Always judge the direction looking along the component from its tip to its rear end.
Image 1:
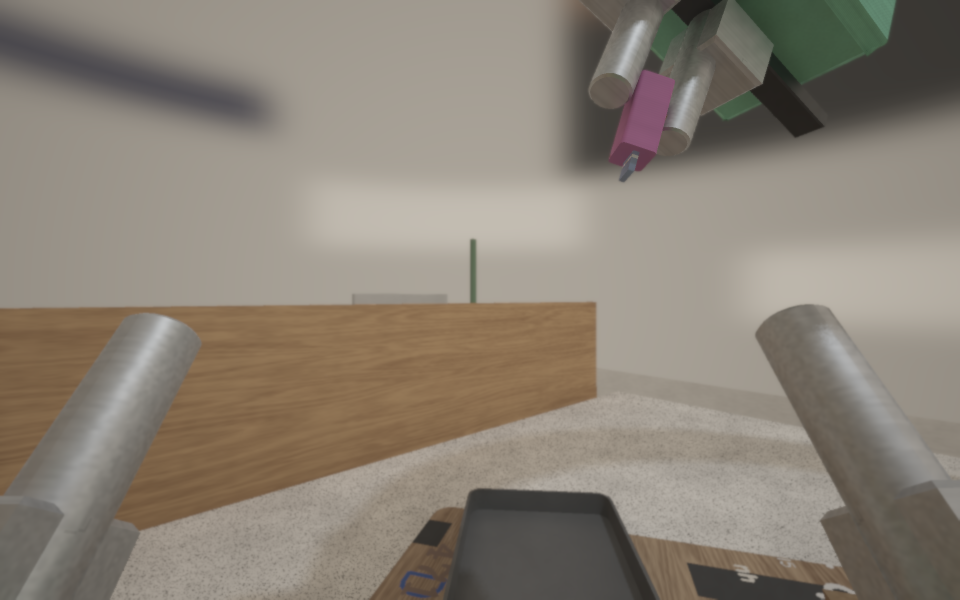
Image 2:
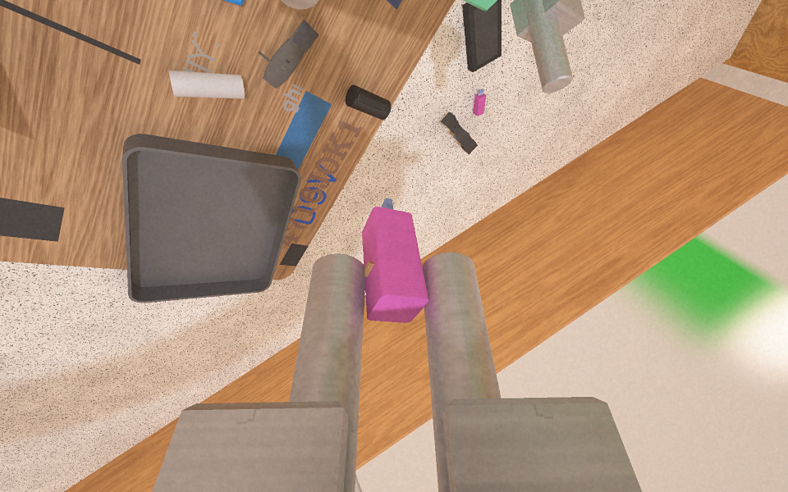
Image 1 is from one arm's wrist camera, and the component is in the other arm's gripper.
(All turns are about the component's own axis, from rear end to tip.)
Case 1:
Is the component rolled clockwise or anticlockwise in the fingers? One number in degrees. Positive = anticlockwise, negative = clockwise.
+22
